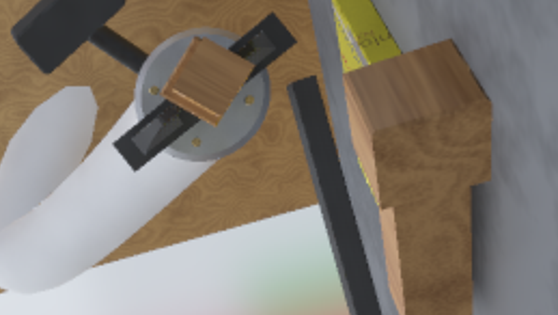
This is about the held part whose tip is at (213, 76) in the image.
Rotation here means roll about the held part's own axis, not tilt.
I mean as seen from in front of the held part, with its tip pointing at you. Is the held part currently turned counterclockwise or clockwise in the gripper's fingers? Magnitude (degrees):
counterclockwise, 19.9°
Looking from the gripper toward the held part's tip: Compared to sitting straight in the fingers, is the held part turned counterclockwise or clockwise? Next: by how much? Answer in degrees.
clockwise, 19.9°
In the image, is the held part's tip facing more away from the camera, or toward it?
toward
